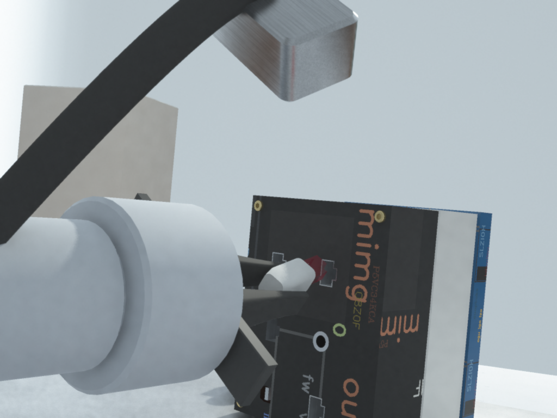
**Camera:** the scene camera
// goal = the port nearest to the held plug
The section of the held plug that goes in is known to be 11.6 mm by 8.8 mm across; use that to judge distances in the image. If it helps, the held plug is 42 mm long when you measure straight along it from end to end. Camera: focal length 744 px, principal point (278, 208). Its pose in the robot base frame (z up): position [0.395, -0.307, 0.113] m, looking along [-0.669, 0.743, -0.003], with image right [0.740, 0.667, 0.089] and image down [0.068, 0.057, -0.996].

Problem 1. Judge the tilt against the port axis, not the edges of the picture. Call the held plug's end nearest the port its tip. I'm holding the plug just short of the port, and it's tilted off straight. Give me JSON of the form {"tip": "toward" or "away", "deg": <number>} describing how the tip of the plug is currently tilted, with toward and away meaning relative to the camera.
{"tip": "away", "deg": 9.3}

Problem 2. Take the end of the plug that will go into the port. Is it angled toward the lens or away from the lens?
Away from the lens

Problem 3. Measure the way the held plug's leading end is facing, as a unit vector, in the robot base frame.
[-0.18, 0.97, 0.19]

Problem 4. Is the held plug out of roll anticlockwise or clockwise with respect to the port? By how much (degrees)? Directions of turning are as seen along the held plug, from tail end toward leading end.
34.1 degrees clockwise

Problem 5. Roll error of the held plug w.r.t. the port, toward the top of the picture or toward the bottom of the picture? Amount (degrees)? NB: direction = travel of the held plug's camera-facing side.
34.1 degrees down

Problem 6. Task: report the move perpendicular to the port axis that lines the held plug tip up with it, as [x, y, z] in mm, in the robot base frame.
[1.5, 0.0, -2.2]

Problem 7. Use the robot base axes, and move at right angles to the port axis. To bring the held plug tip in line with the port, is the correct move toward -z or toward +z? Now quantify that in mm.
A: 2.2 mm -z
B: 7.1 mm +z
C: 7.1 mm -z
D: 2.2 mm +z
A

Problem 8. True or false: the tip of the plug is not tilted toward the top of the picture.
False

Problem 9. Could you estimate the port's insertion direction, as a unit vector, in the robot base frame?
[0.00, 1.00, 0.00]
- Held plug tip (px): (316, 268)
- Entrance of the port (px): (326, 273)
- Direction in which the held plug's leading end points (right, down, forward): [0.52, -0.14, 0.84]
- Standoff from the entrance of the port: 6.6 mm
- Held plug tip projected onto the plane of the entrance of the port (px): (324, 268)
